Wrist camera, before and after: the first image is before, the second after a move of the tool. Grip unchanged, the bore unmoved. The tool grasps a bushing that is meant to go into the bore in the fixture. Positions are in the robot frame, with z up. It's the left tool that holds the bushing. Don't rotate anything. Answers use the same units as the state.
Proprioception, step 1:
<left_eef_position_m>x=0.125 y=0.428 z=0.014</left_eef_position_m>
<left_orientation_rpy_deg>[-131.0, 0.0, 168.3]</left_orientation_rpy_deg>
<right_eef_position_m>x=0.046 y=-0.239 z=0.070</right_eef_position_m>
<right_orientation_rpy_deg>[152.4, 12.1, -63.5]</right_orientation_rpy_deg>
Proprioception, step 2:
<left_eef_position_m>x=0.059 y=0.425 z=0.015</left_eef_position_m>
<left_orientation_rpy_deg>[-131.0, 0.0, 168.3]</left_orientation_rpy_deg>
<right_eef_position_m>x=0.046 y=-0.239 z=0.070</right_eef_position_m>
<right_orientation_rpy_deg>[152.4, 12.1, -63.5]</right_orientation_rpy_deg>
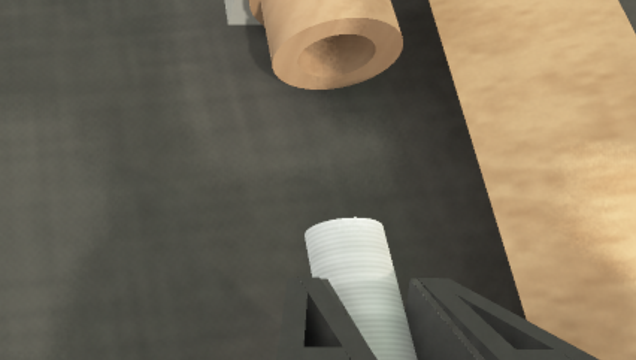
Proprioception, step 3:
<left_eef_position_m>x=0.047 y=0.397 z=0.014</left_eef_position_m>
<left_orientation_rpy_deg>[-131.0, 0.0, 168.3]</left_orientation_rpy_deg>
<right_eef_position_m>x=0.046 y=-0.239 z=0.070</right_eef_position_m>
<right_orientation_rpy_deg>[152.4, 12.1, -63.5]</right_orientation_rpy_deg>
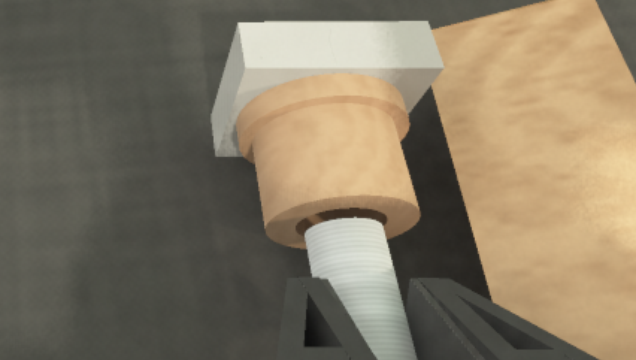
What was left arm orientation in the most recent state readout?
[-131.0, 0.0, 168.3]
